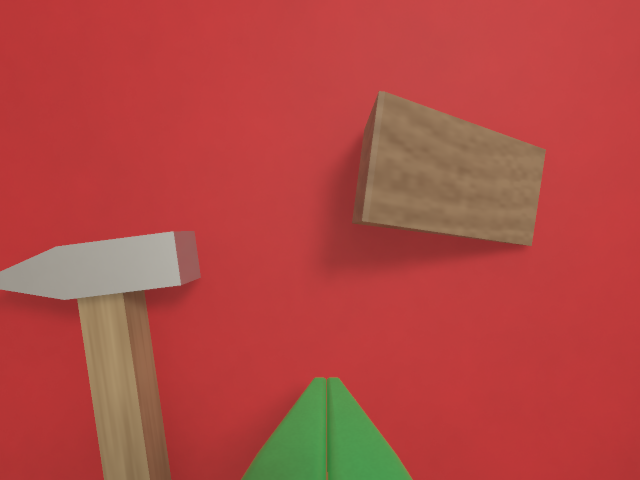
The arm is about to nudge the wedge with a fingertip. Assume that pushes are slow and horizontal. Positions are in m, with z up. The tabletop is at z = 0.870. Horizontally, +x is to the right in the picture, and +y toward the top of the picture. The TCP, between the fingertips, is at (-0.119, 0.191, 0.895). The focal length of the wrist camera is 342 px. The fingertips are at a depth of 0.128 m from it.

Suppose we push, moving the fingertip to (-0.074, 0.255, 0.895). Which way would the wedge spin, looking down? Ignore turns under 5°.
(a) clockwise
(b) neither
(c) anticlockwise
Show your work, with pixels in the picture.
The push goes from (326, 387) to (449, 216).
In the picture, it goes mostly up.
The center of mass is at (430, 179). Projected to the push's height, it's at (439, 175).
The push's line passes right of the center of mass.
Pushing up, right of the center of mass, turns it counterclockwise.
Answer: c

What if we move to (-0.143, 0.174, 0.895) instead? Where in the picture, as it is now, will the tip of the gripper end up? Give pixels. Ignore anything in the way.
(262, 432)

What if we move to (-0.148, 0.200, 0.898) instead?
(248, 368)
